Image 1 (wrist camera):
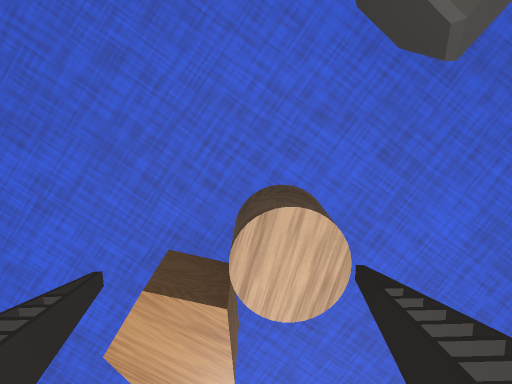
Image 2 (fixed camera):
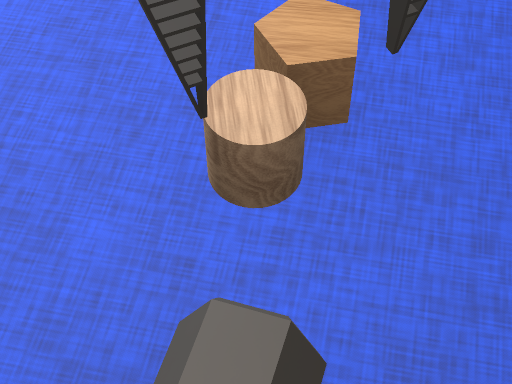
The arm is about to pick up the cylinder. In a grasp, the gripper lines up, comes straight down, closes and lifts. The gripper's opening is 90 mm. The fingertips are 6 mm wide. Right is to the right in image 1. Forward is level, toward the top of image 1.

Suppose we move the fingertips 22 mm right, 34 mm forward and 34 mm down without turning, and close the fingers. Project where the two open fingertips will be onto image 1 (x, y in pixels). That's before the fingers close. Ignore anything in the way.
(179, 171) and (389, 166)

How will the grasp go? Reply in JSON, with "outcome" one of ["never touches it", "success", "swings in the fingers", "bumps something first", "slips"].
{"outcome": "never touches it"}

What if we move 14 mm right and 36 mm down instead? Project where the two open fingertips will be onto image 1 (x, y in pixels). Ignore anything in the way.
(165, 244) and (364, 239)
